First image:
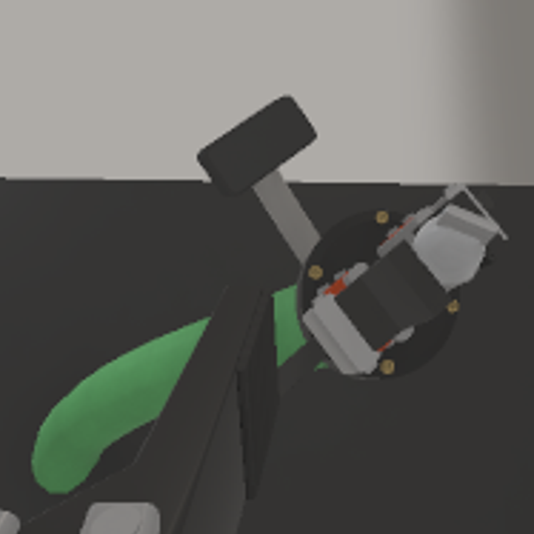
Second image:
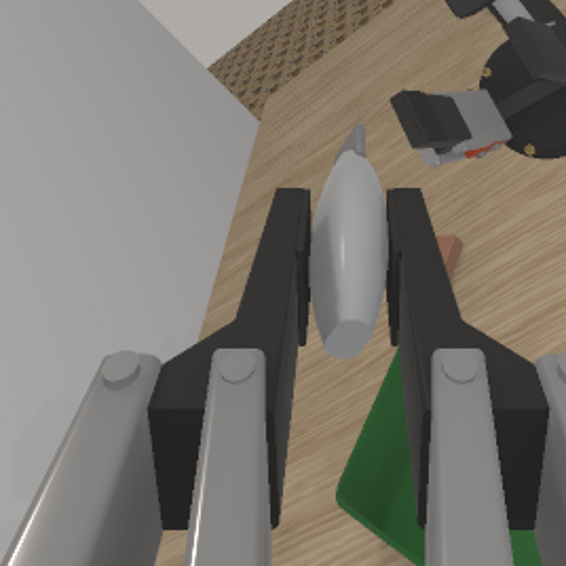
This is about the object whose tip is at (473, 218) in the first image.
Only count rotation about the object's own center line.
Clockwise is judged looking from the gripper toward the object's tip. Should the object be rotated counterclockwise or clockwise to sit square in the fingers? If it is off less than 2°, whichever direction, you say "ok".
Counterclockwise
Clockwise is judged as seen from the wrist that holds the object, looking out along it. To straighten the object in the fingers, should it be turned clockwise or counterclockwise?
Counterclockwise
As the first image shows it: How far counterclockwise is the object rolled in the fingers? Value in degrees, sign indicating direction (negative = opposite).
28.0
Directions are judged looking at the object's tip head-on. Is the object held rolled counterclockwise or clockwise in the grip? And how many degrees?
Counterclockwise, 28.0°
